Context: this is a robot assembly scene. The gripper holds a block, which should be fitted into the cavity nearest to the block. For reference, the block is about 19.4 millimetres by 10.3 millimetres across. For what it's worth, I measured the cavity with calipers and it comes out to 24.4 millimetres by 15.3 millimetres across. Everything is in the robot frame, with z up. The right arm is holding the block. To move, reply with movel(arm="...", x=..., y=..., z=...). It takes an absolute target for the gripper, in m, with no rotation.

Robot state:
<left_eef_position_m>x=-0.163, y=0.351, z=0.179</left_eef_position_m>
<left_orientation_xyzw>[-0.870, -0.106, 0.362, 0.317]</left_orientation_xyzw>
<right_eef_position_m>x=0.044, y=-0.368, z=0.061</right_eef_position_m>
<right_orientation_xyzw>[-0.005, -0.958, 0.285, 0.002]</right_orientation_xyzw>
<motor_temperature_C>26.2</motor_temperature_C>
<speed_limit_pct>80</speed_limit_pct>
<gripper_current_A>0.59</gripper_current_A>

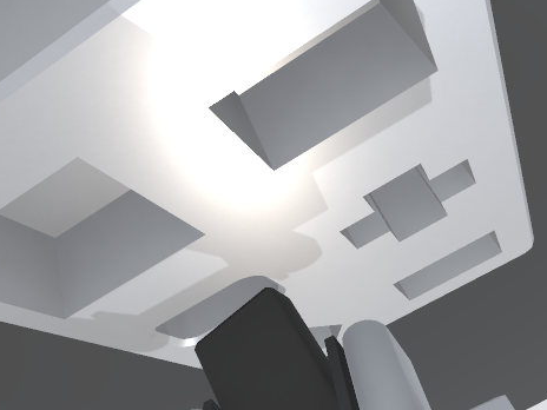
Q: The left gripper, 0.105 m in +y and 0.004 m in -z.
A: movel(arm="left", x=-0.163, y=0.456, z=0.175)
